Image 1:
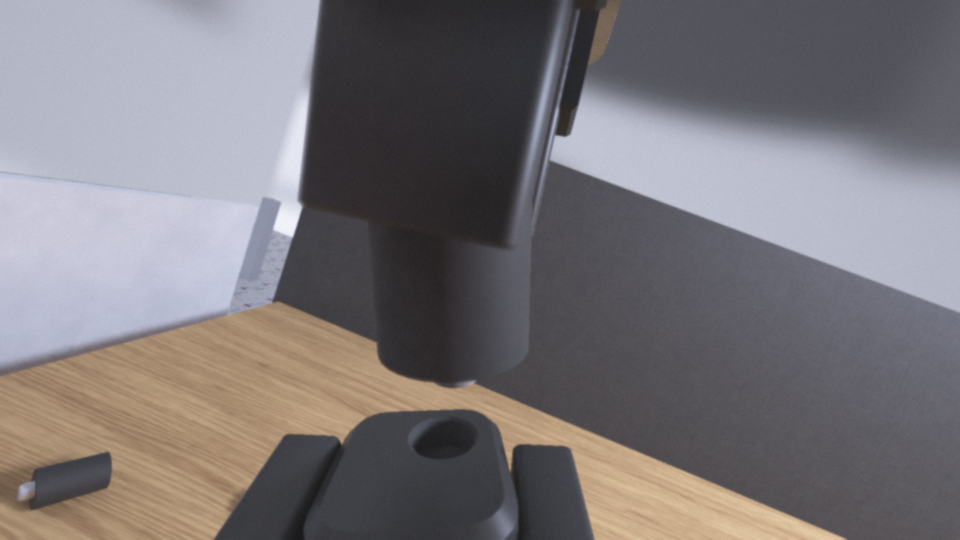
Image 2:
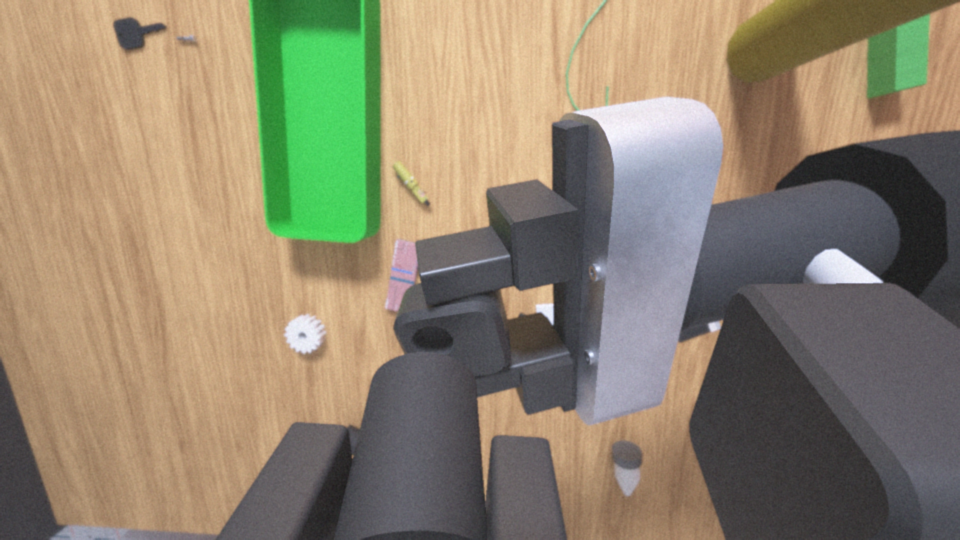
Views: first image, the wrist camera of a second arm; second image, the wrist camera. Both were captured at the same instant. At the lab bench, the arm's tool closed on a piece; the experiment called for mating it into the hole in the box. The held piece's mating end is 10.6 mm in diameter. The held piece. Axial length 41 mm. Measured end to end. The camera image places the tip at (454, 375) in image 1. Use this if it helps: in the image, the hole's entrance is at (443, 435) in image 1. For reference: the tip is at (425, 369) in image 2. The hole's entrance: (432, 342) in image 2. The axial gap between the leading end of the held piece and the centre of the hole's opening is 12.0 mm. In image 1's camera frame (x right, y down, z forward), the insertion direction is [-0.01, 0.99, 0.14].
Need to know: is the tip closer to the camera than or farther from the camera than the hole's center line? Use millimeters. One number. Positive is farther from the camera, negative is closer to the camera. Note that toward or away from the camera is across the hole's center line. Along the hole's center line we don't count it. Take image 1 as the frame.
-0.4

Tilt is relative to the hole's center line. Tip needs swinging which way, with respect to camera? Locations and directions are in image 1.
Toward the camera.

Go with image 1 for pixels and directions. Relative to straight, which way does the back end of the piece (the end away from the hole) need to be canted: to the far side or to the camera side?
Far side

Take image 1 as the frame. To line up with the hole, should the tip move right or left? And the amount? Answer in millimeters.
left, 2.1 mm

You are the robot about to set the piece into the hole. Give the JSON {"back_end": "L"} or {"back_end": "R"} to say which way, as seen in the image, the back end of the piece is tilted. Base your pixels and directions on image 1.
{"back_end": "L"}

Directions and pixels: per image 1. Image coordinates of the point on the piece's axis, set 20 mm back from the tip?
(452, 267)

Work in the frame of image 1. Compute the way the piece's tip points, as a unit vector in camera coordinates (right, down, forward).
[0.01, 0.98, 0.22]

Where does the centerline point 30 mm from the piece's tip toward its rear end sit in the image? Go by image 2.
(416, 491)

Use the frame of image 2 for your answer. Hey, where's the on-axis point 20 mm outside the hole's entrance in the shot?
(422, 400)

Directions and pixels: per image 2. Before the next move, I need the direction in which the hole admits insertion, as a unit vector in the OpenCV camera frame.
[0.02, -0.54, 0.84]

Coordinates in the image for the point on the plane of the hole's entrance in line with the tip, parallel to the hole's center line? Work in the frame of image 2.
(432, 337)

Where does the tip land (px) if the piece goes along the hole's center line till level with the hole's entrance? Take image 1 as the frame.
(454, 436)

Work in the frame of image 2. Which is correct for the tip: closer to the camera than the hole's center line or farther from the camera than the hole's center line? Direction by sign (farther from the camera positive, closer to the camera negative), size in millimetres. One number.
-2.0

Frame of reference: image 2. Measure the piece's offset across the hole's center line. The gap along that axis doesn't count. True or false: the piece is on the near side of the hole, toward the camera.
True
